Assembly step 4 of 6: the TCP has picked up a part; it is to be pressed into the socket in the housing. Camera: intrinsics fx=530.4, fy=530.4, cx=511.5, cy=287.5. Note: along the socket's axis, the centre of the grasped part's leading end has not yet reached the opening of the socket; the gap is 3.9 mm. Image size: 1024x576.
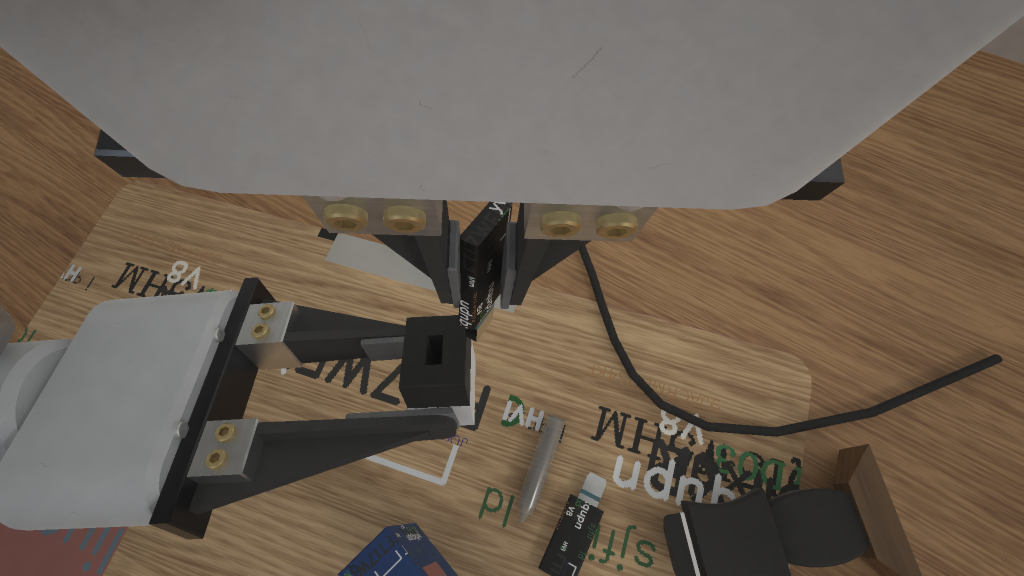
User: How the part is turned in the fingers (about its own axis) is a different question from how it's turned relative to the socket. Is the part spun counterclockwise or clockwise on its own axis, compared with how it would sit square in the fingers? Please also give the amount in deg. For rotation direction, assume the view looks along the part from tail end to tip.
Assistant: 29.9° clockwise

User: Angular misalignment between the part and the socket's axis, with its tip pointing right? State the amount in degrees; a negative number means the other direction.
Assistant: -7.1

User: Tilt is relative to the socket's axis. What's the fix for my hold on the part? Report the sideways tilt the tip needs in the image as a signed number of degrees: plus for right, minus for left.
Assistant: 7.1°

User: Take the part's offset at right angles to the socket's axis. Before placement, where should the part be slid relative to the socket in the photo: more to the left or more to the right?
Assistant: It should be slid more to the left.

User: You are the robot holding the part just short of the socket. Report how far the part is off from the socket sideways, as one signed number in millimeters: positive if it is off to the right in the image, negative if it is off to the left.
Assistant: +14 mm

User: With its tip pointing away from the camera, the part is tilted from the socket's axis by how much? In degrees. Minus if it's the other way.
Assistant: +2.9

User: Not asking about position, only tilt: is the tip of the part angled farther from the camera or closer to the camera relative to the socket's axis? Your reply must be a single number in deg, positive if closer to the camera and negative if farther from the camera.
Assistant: -2.9

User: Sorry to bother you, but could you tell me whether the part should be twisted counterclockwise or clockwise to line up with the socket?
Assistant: Counterclockwise

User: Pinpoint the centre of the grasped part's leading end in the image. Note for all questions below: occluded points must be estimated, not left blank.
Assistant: (478, 330)

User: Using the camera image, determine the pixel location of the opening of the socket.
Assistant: (434, 348)

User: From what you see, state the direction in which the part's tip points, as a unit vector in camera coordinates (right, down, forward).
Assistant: [-0.09, 0.60, 0.79]

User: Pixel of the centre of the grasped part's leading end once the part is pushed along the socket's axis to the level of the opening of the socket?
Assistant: (480, 337)

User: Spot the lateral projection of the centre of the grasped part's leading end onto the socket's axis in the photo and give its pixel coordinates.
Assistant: (432, 341)
